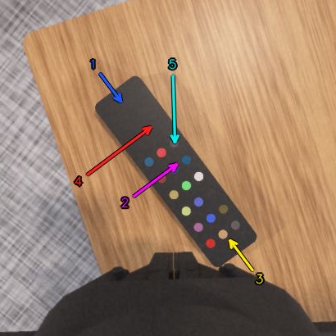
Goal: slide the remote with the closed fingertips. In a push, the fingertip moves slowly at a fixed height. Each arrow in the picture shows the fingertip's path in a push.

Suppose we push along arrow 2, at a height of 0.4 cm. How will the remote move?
It slides, and turns clockwise by about 20° (seen from above).
